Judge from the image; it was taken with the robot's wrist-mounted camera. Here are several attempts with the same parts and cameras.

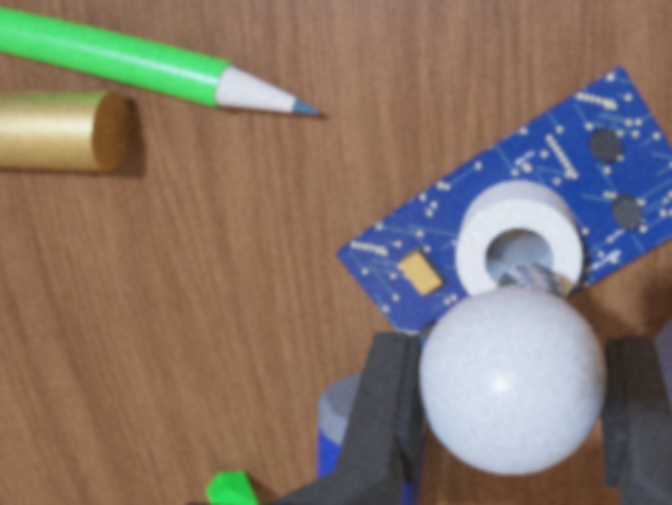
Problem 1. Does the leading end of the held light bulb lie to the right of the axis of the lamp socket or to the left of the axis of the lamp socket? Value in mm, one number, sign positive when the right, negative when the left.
2.2
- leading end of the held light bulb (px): (530, 294)

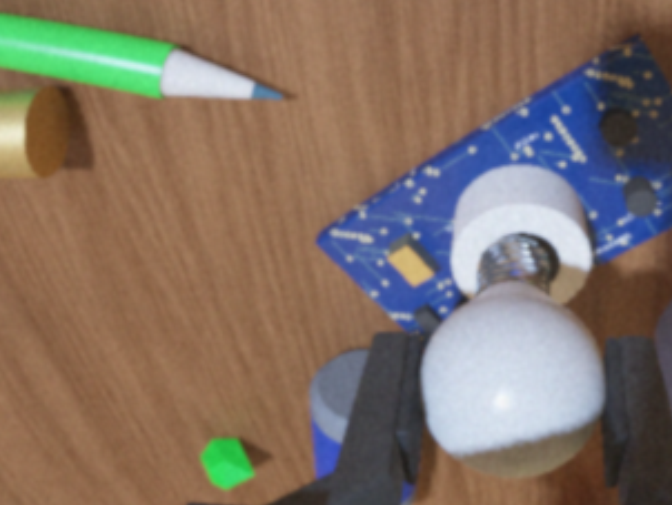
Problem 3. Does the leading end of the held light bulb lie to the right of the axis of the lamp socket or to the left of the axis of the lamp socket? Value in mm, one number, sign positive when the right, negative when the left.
-1.6
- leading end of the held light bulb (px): (513, 265)

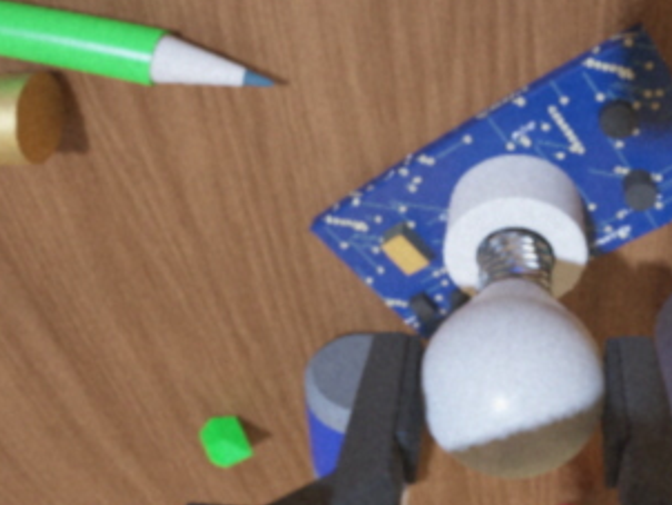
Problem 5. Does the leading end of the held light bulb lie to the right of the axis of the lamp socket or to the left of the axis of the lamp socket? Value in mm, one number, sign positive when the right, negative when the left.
0.0
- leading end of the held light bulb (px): (515, 258)

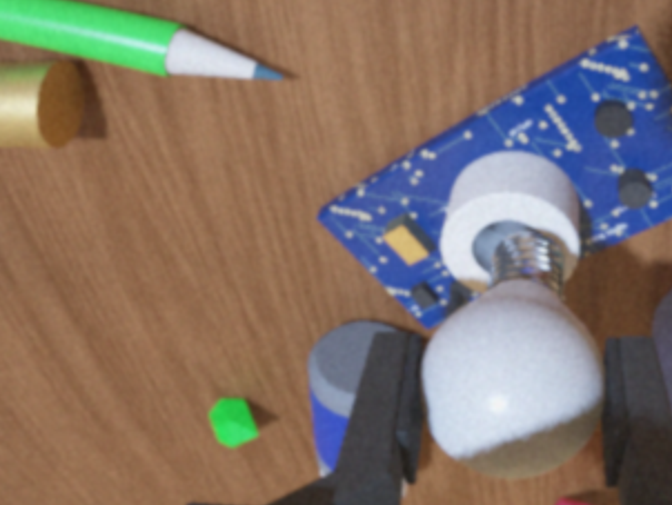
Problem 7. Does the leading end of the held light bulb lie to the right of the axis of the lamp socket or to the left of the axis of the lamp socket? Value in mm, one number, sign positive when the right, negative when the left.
3.8
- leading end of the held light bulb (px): (529, 259)
